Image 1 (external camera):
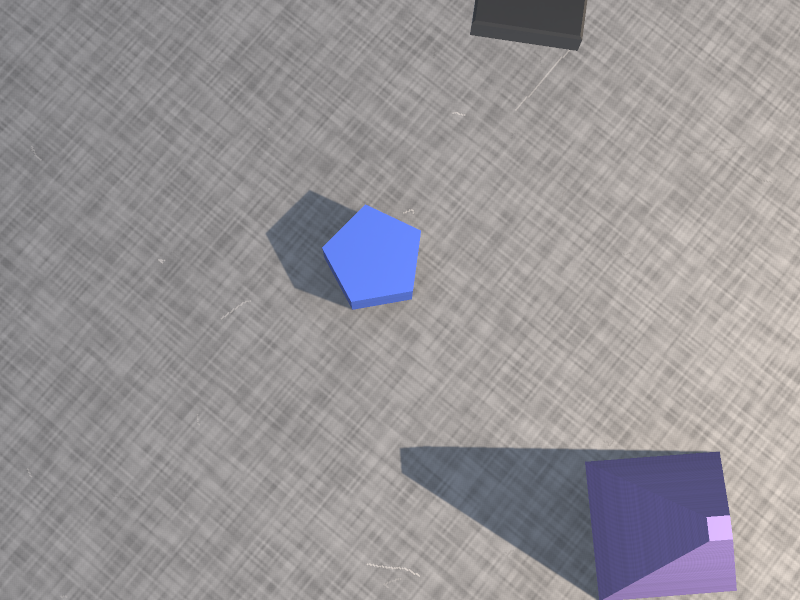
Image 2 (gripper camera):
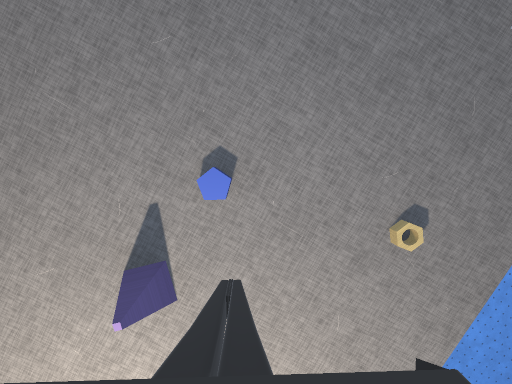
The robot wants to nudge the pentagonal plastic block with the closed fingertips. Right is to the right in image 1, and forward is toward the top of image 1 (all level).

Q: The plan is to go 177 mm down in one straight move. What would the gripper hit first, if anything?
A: Nothing
